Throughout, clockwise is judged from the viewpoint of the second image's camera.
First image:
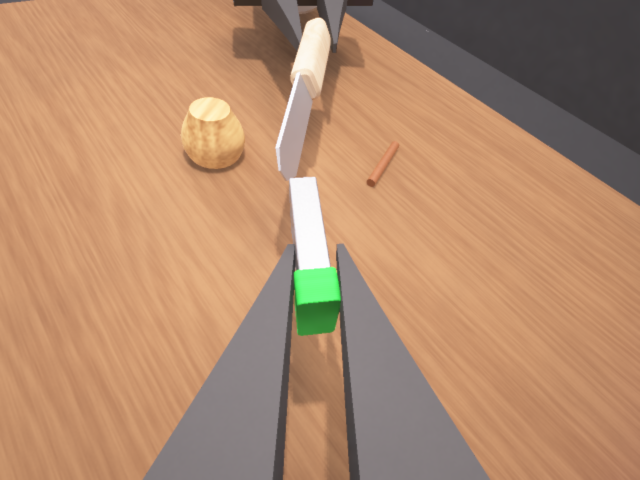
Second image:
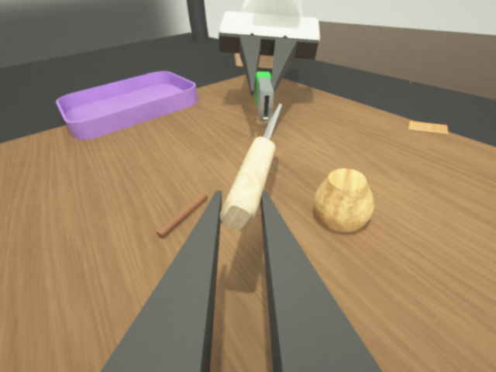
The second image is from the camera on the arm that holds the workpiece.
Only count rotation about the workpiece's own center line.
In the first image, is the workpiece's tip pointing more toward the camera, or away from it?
Toward

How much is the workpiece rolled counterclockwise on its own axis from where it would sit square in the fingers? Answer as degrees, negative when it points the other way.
-24

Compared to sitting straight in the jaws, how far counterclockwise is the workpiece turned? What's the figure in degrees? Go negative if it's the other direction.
-24
